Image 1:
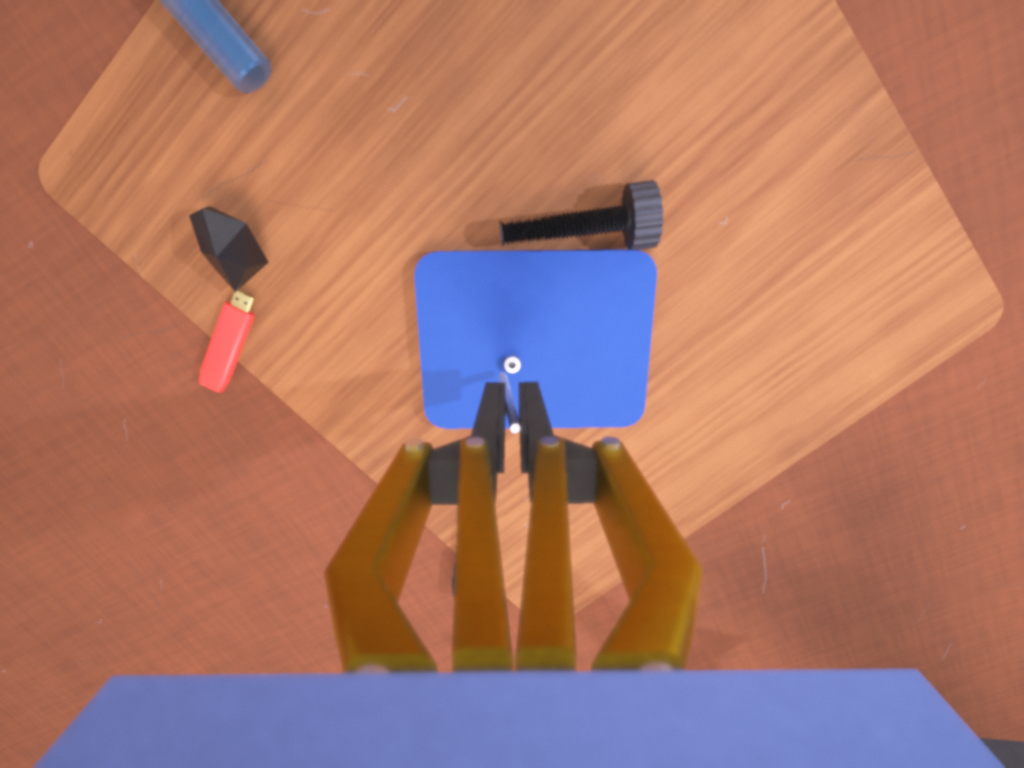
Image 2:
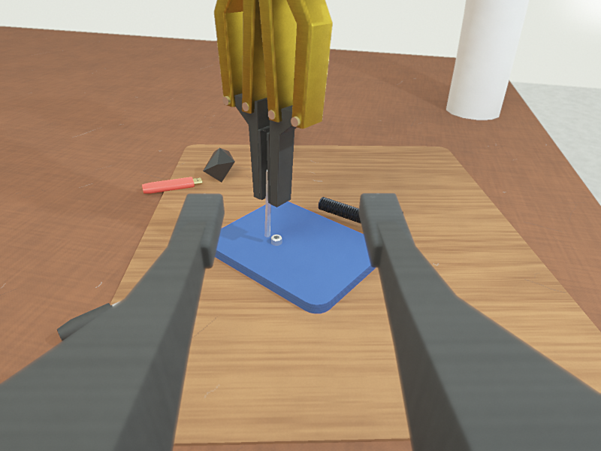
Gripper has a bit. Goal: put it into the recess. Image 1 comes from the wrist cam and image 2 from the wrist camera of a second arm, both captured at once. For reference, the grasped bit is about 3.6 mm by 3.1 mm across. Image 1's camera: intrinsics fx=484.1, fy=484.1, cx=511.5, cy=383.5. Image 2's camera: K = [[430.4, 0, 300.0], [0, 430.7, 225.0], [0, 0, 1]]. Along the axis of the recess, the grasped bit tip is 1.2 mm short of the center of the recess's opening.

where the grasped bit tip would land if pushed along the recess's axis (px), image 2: (267, 237)
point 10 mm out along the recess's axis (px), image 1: (512, 372)
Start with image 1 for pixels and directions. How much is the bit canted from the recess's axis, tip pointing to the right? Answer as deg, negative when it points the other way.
-6
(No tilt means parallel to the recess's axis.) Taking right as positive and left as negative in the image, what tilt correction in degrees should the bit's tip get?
6°
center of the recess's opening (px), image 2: (276, 237)
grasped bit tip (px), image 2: (267, 235)
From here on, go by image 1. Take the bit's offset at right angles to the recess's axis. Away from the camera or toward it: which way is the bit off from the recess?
away
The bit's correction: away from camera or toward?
Toward the camera.
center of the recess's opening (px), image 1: (512, 365)
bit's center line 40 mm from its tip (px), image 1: (512, 417)
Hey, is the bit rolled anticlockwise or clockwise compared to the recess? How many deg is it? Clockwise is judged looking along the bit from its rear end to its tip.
Unclear from this view: somewhere between 21° clockwise and 8° anticlockwise. I'd look again from closer, or from another side.
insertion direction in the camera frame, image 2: [-0.02, 0.84, 0.54]
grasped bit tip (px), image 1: (502, 375)
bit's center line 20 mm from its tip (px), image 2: (268, 210)
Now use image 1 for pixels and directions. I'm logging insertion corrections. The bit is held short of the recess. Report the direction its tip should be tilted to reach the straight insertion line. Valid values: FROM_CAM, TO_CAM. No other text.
FROM_CAM
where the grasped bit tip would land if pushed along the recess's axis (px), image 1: (502, 374)
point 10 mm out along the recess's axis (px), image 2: (276, 223)
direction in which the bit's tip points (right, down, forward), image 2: [-0.07, 0.78, 0.62]
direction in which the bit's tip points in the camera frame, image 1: [-0.11, -0.37, 0.92]
